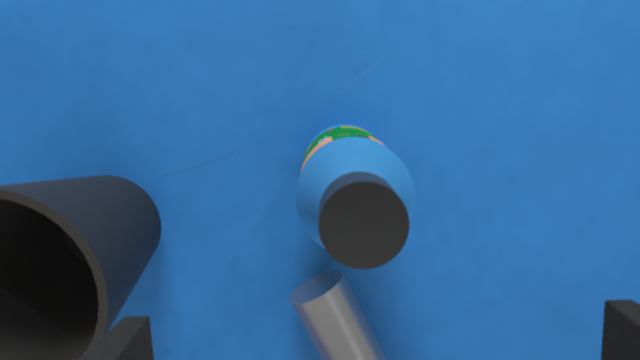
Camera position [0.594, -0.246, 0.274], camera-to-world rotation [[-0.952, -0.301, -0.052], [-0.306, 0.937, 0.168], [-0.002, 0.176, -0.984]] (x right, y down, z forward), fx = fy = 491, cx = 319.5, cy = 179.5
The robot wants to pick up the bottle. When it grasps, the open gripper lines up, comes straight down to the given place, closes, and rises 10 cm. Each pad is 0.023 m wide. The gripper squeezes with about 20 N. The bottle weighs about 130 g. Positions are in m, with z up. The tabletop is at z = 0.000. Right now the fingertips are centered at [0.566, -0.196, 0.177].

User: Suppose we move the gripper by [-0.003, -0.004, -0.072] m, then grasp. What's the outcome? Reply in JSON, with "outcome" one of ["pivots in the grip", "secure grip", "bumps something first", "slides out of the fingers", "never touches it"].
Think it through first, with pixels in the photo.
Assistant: Open fingertips: [233, 247] and [501, 238]
Their height above the table: 0.104 m
Way in: clear.
The fingers overlap it by 0.023 m from their tips.
Width at the pads: 0.029 m
Once gripped, the pads press on it about 30° from head-on.
Weight: about 130 g
Center of mass: [350, 183], 0.008 m horizontally from the middle of where it's gripped
The pads can hold that.
Answer: {"outcome": "secure grip"}
